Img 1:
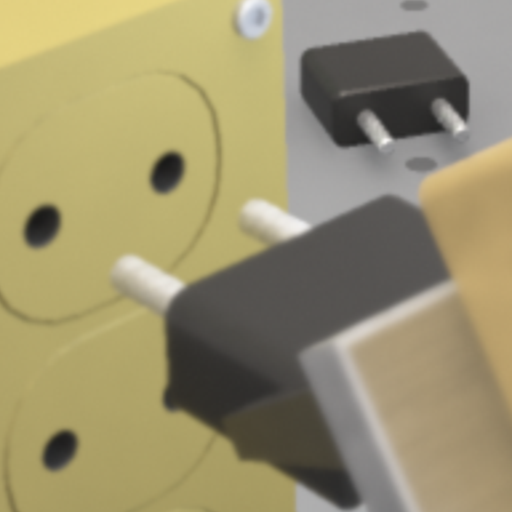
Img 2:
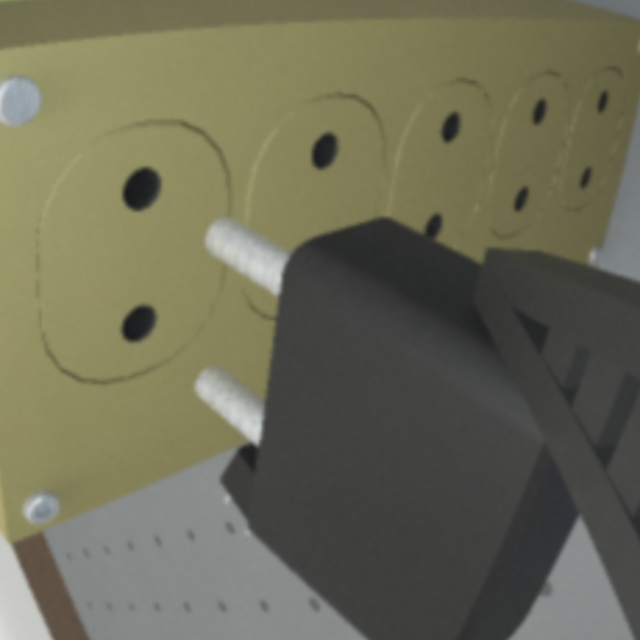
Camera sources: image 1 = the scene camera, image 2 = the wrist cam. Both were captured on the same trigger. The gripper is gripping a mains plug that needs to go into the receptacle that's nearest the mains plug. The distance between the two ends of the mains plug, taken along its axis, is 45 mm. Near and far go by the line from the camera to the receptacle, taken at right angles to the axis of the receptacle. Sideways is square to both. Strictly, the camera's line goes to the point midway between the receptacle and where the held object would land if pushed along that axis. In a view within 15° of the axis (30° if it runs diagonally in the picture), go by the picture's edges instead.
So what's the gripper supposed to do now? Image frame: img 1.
It's lined up and straight, so slide it straight in.
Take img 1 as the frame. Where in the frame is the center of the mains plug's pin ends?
[187, 243]
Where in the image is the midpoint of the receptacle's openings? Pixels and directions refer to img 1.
[106, 199]
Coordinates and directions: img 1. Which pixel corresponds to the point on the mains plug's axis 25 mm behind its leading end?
[334, 324]
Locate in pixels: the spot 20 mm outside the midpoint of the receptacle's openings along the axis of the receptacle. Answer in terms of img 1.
[215, 258]
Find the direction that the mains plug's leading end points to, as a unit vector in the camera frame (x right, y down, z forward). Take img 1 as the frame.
[-0.66, -0.35, 0.67]
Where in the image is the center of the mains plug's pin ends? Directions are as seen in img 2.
[213, 310]
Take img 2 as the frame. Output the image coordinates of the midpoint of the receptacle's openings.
[140, 259]
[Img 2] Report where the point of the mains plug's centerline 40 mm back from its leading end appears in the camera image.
[499, 518]
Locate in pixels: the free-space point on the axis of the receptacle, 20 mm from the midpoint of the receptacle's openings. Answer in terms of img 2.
[241, 331]
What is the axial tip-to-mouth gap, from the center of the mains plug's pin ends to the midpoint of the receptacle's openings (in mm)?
15 mm
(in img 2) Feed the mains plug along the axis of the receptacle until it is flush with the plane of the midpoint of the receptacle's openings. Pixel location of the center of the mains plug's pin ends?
[140, 259]
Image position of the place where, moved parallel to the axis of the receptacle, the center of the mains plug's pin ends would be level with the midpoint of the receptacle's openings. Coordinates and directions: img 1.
[106, 199]
